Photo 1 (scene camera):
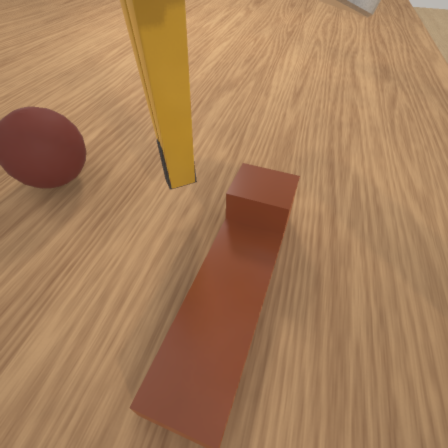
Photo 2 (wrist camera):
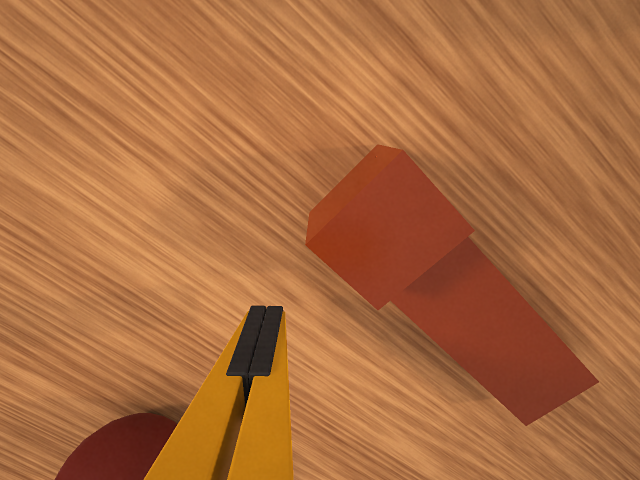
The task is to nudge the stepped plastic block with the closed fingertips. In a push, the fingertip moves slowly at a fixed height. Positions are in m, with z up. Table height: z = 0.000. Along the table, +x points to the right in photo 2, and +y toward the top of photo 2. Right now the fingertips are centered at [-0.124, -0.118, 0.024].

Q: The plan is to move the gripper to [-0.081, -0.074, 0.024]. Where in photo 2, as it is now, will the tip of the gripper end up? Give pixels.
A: [385, 217]

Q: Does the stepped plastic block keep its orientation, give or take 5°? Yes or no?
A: No

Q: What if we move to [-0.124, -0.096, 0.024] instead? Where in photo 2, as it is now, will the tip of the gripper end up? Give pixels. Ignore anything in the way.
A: [264, 274]

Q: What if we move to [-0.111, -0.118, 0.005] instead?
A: [304, 300]
